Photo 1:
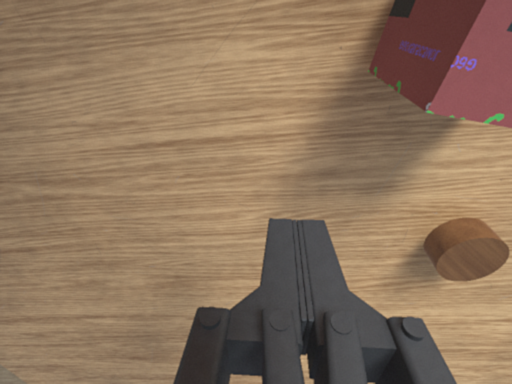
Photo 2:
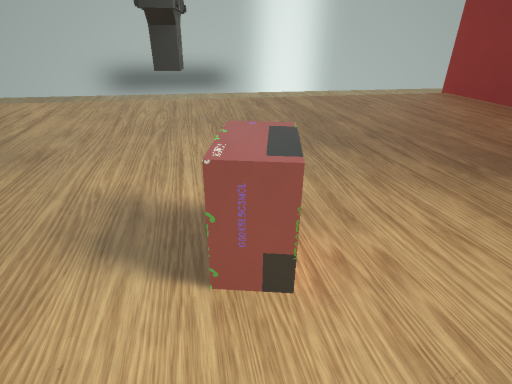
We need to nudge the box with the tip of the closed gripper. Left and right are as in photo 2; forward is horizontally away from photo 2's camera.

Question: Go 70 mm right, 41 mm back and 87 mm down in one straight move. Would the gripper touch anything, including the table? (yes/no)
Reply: yes
